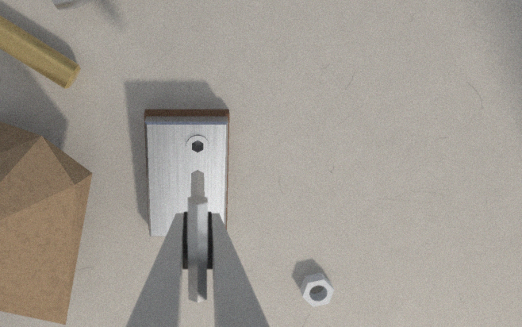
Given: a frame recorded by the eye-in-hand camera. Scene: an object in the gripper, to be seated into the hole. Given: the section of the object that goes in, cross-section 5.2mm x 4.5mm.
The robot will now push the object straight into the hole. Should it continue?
Yes. It's lined up and straight, so guide it straight in.

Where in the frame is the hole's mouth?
(197, 146)

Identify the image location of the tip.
(197, 176)

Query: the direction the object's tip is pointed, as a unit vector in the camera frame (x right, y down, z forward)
[0.00, -0.40, 0.92]

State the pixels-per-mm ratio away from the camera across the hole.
2.3

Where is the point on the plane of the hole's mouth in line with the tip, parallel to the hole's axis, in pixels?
(197, 146)

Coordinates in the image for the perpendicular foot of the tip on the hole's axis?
(197, 176)

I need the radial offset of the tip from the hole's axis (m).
0.0001 m
